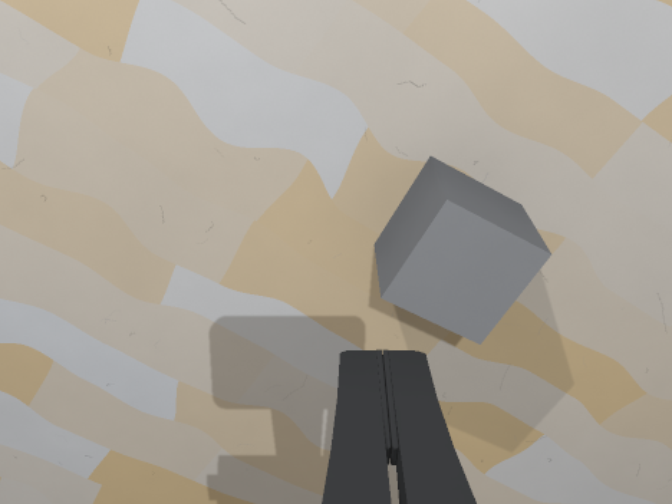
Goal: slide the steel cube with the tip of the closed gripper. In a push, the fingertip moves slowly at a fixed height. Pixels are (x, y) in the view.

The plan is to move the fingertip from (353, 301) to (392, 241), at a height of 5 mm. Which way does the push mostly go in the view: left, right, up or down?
up

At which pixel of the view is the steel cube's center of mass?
(455, 248)

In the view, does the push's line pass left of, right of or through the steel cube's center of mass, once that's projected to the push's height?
Left of it

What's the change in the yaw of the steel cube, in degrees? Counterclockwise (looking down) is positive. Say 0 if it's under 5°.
-12
